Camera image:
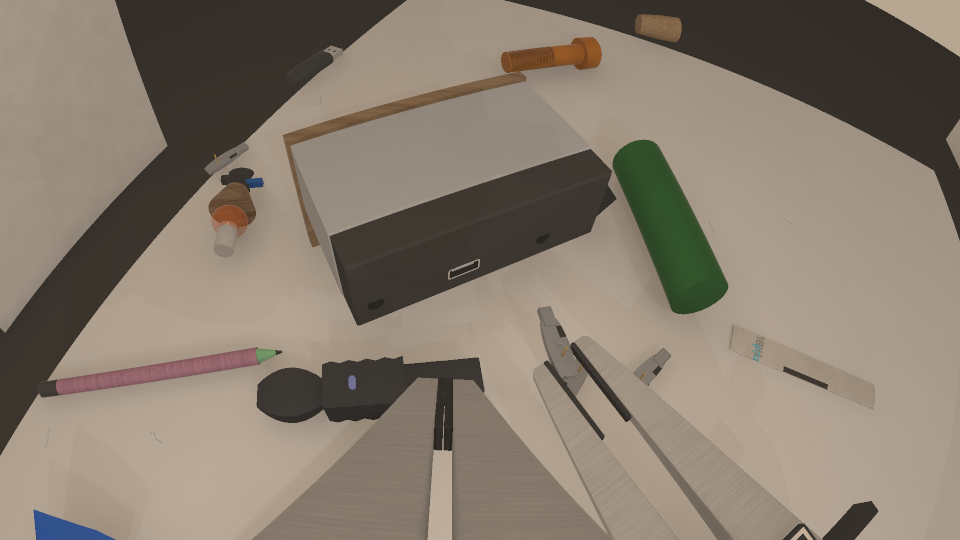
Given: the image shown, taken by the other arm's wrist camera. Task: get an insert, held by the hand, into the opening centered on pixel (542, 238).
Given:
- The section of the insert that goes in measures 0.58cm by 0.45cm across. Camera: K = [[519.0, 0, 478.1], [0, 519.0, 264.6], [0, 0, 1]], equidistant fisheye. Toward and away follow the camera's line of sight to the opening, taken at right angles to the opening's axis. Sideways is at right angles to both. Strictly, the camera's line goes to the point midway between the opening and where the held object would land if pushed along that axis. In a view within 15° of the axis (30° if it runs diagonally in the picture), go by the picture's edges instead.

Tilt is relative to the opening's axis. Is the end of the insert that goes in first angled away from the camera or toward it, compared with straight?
away

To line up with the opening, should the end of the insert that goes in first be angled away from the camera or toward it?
toward

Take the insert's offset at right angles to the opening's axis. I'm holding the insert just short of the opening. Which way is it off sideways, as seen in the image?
Left.

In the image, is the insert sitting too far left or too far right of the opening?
Left

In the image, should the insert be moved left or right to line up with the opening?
Right

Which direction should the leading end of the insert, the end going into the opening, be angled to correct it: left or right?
left

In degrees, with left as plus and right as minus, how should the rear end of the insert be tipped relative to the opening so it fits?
-13°

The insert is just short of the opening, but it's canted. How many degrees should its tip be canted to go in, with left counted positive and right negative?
+13°
